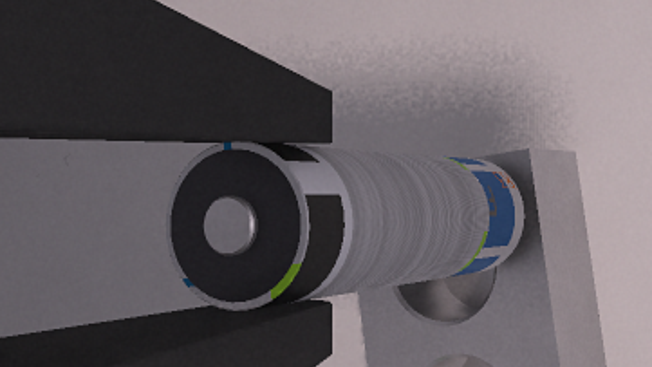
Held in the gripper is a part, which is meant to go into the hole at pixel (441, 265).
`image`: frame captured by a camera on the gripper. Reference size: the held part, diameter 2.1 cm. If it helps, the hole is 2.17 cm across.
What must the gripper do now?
Shift the part 8.6 mm toward the bottom of the picture and 9.9 mm away from the viewer. Then push it straight in.

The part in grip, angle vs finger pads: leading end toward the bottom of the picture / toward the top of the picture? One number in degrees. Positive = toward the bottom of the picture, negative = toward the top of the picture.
2
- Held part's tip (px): [472, 215]
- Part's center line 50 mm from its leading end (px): [323, 221]
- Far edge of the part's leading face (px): [422, 222]
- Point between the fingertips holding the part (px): [298, 221]
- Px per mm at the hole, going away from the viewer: 4.7
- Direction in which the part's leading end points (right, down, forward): [0.31, 0.03, 0.95]
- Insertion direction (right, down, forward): [0.32, 0.01, 0.95]
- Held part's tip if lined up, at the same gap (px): [430, 267]
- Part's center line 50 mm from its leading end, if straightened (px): [319, 227]
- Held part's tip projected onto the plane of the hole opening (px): [482, 214]
